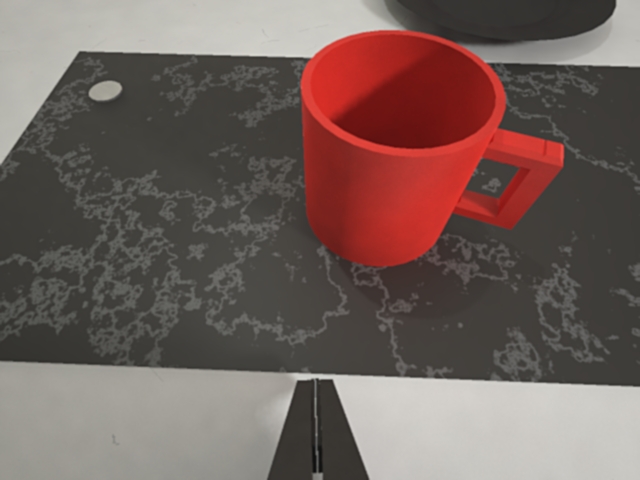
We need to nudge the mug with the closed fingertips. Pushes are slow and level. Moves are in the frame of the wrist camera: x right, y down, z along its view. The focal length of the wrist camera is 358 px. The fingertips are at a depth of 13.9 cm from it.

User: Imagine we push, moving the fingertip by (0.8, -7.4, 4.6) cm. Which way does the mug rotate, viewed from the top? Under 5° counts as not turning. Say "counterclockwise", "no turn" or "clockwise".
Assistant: clockwise
